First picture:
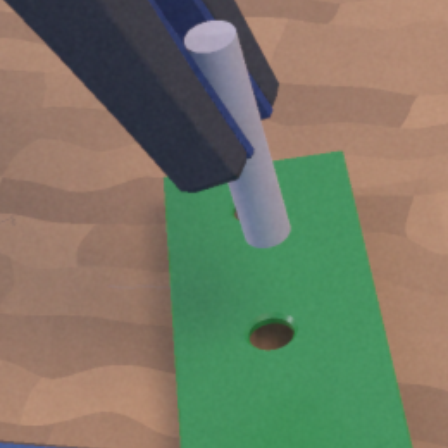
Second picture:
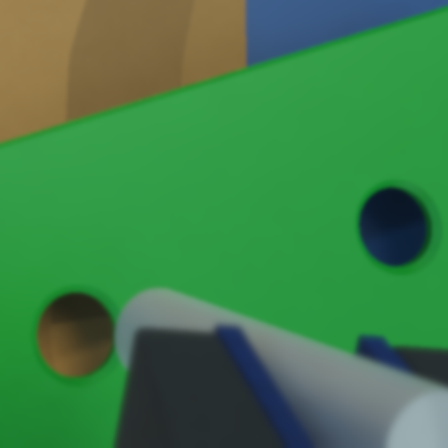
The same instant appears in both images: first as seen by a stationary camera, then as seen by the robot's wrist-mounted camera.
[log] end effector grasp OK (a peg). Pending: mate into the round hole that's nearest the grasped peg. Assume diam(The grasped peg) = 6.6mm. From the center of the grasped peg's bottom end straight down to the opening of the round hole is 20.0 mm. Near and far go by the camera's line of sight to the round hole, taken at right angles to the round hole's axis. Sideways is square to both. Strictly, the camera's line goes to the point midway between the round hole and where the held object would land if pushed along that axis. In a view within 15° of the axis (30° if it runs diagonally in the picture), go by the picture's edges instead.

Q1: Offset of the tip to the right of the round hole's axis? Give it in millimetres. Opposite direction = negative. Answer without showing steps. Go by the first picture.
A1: 2

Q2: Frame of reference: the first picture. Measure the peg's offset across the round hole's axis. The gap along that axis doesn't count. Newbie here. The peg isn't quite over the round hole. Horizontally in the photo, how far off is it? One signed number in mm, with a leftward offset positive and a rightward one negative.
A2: -2 mm

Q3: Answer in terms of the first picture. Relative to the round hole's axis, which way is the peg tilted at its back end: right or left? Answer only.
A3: Left

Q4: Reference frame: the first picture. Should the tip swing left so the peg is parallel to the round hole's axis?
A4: Yes

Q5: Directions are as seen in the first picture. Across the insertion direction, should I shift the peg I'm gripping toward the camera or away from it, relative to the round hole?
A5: I should shift it away from the camera.

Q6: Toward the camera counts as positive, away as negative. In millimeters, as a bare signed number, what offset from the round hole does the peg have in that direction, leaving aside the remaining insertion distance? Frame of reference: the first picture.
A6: 1

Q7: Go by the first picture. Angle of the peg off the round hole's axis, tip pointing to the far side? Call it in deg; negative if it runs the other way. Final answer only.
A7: 4

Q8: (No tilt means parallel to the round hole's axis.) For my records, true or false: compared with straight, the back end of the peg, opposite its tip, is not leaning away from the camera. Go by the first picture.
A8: True
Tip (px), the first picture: (267, 231)
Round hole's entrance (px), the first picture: (271, 330)
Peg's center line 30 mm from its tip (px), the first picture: (218, 66)
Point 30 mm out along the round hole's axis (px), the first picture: (246, 174)
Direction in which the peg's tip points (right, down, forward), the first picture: [0.12, 0.73, 0.68]
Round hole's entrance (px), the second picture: (79, 335)
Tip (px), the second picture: (158, 335)
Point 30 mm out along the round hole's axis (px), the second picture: (204, 381)
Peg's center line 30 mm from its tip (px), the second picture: (390, 436)
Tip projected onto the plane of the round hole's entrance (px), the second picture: (81, 312)
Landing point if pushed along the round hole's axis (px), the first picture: (282, 332)

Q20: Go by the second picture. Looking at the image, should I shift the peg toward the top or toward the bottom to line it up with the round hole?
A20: Shift it toward the bottom of the image.

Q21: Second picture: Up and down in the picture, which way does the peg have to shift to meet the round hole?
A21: Down
